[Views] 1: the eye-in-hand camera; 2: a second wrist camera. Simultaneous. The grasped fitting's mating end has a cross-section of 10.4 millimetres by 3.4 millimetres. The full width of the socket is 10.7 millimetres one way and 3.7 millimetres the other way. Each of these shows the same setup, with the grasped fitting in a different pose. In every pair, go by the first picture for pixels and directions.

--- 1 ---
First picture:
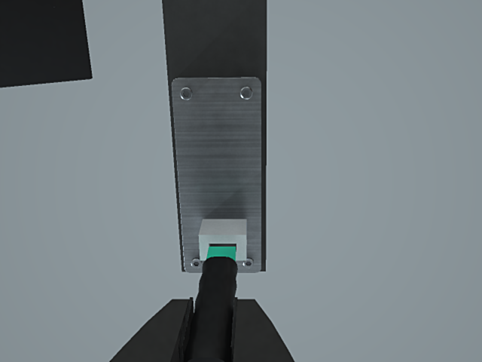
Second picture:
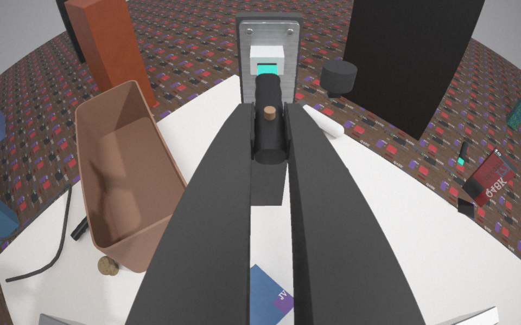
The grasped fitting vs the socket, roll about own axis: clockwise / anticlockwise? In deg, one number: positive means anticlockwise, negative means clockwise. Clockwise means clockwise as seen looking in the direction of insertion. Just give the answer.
0
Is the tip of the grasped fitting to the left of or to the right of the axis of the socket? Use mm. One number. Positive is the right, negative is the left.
0.0
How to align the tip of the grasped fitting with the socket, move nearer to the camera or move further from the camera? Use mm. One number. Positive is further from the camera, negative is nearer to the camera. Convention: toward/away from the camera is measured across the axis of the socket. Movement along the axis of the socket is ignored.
0.0
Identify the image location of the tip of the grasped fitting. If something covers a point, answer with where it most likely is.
(222, 250)
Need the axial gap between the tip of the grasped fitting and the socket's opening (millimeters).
1.9

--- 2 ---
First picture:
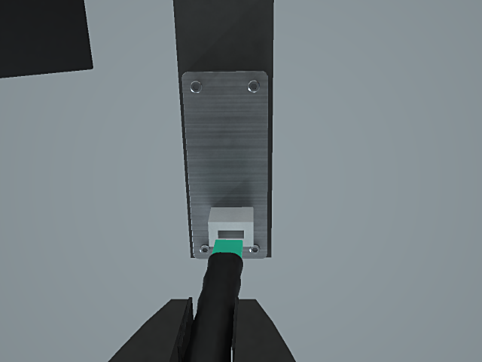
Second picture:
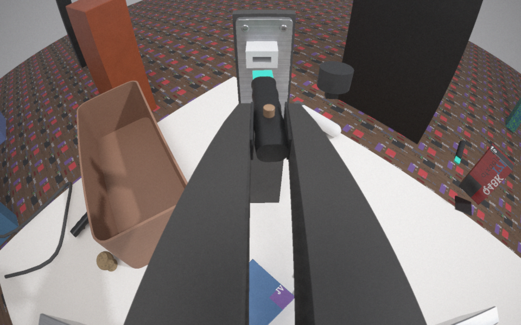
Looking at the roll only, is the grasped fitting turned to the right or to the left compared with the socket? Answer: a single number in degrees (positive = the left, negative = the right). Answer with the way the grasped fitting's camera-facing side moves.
0
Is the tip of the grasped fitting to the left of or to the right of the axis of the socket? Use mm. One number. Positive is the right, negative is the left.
-0.3
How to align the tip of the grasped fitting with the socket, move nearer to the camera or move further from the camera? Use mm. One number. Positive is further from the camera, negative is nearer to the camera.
2.3
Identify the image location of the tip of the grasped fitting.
(229, 243)
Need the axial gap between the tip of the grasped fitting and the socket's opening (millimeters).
11.2

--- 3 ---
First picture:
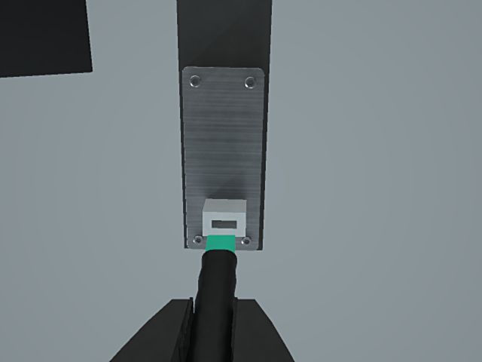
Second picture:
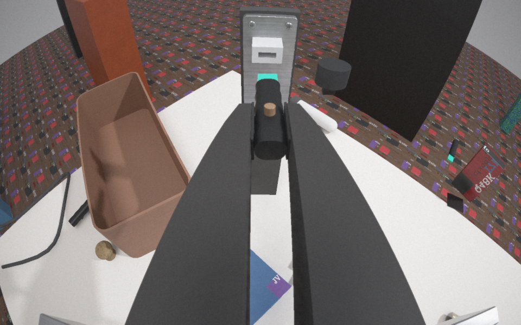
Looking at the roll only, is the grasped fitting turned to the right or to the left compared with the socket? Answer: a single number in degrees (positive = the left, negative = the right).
2
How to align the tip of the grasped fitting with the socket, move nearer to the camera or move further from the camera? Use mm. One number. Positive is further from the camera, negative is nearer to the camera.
3.3
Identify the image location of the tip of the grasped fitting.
(221, 238)
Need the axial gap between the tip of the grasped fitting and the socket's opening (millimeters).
18.8

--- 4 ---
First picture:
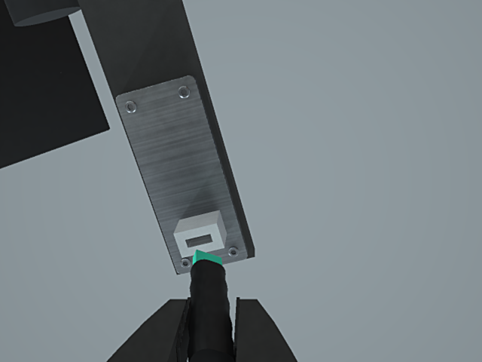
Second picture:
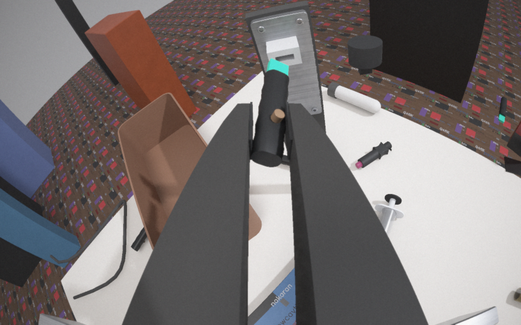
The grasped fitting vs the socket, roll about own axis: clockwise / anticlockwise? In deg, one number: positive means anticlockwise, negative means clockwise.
-38
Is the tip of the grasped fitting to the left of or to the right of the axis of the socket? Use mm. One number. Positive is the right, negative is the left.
4.7
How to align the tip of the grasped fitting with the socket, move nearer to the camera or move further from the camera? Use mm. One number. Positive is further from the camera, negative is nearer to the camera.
-0.9
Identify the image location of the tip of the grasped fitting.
(207, 256)
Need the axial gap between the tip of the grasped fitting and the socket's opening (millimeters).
9.7

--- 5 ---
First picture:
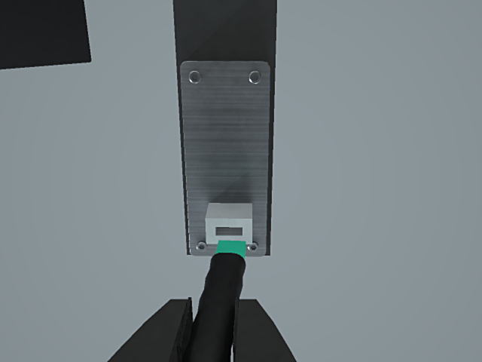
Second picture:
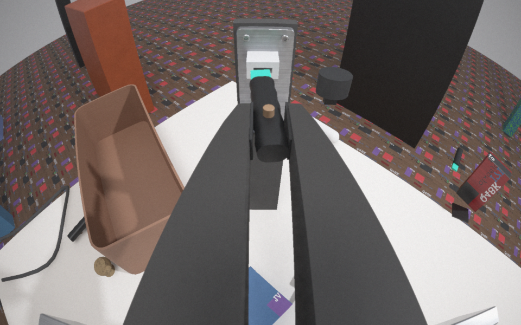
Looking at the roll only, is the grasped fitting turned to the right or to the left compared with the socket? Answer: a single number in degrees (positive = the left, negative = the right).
1
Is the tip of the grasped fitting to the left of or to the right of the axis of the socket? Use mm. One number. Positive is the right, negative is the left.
1.8
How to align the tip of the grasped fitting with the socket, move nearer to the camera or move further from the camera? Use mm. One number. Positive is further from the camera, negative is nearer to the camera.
-2.0
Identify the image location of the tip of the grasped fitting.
(232, 244)
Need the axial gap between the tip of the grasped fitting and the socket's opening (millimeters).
5.9
